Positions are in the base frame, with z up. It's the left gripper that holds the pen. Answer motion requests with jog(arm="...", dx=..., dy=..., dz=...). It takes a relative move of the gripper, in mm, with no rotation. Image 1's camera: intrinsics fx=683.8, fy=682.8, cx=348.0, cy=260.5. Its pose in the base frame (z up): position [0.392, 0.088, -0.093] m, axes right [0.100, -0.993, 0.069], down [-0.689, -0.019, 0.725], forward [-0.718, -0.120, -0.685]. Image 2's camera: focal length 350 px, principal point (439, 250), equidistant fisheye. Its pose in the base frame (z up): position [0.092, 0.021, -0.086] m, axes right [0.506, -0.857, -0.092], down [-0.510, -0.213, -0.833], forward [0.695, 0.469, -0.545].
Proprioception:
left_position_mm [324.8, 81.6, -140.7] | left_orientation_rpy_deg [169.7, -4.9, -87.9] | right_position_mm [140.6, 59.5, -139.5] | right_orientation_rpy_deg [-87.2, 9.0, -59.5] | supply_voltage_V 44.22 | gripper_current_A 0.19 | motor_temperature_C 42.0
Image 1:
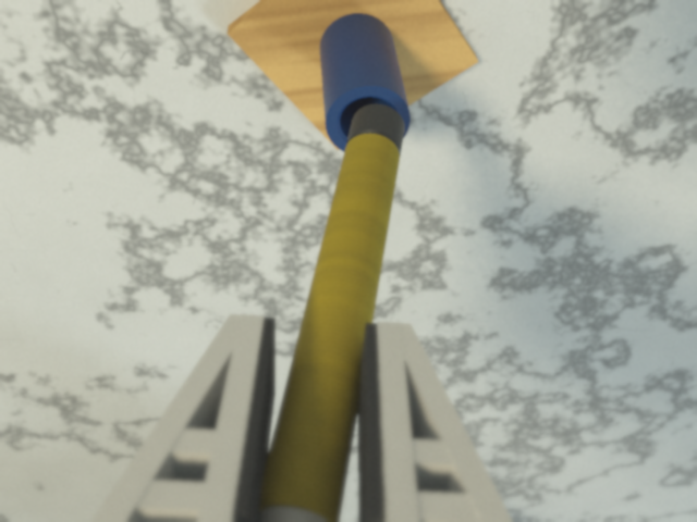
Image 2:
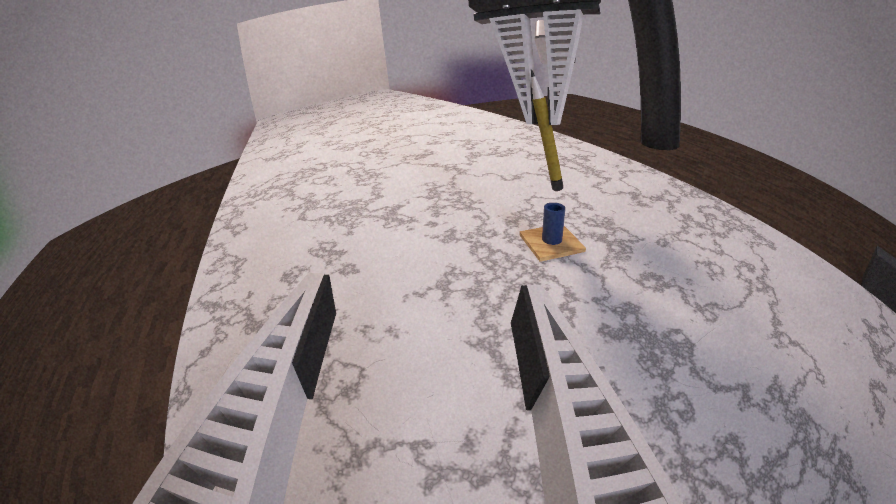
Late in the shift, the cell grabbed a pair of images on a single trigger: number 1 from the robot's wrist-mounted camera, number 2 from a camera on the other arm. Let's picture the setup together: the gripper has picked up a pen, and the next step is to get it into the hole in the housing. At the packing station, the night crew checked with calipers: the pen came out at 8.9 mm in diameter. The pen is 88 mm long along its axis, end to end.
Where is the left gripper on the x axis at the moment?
324.8
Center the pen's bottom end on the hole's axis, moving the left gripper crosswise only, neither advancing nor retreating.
jog(arm="left", dx=-7.7, dy=0.0, dz=0.0)
